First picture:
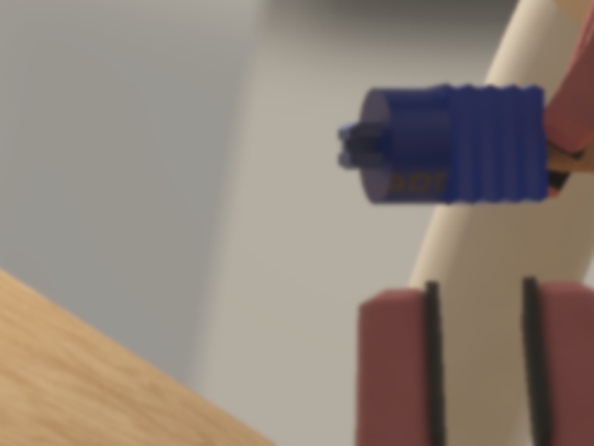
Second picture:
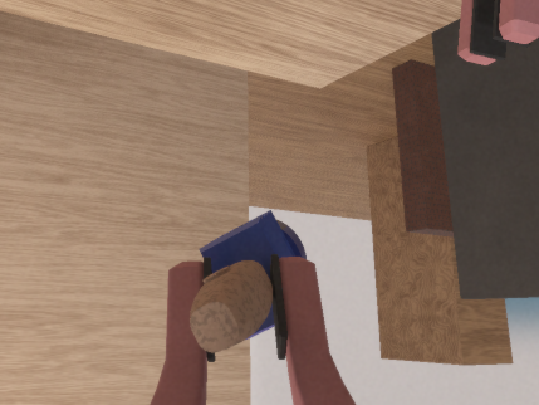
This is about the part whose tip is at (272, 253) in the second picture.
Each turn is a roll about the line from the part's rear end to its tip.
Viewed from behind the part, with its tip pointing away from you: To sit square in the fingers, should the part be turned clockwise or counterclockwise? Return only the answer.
clockwise
